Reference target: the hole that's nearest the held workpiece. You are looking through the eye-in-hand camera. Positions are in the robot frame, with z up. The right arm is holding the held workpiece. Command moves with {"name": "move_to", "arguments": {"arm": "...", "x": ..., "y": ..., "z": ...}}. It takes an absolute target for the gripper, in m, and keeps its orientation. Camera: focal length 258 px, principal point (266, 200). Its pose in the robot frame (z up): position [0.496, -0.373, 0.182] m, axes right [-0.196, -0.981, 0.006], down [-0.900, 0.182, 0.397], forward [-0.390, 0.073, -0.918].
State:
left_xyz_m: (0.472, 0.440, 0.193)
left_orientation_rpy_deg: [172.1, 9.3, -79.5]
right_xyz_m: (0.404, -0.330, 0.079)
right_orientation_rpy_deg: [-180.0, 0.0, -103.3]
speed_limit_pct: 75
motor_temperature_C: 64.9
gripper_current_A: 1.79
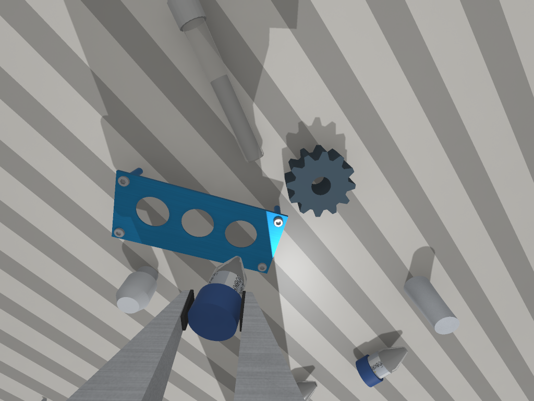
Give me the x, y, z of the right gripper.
(0.404, -0.330, 0.079)
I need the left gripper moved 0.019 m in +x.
{"name": "move_to", "arguments": {"arm": "left", "x": 0.491, "y": 0.440, "z": 0.193}}
